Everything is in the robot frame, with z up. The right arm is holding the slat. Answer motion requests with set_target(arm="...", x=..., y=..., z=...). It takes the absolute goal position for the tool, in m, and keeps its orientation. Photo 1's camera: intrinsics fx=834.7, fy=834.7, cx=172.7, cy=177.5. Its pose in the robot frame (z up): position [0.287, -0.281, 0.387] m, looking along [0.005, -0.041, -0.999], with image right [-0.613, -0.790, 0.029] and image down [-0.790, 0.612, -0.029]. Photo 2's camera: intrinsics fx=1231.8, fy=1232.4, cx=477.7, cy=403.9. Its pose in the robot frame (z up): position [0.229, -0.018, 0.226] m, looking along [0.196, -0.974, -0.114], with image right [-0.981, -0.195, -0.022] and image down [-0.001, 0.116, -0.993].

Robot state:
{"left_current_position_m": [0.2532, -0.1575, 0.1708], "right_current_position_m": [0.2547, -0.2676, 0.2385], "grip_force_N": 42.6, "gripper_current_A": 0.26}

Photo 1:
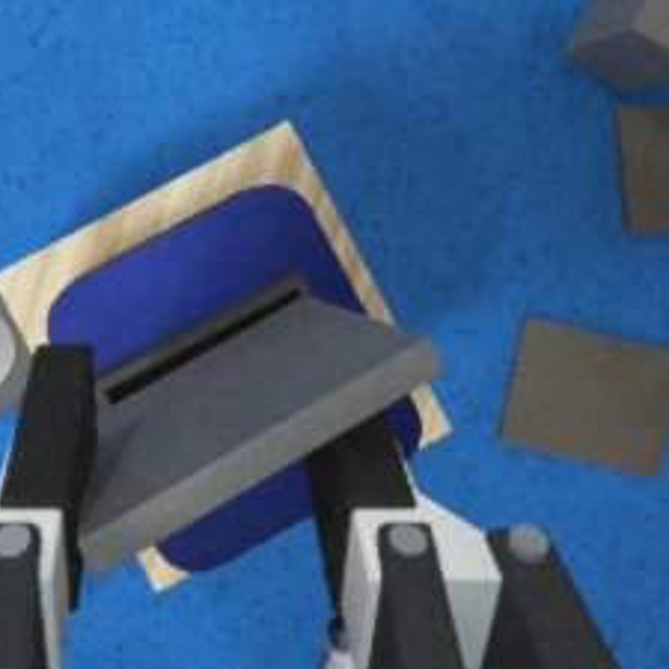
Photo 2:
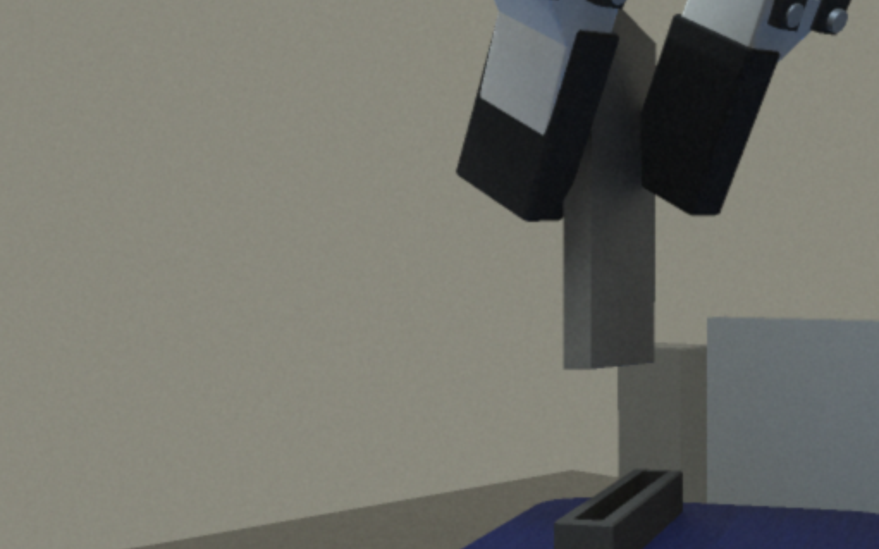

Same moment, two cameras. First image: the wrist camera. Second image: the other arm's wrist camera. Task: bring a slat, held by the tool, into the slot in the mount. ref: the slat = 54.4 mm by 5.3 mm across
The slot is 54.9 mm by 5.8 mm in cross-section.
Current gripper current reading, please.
0.26 A

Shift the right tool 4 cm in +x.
set_target(arm="right", x=0.2947, y=-0.2676, z=0.2385)
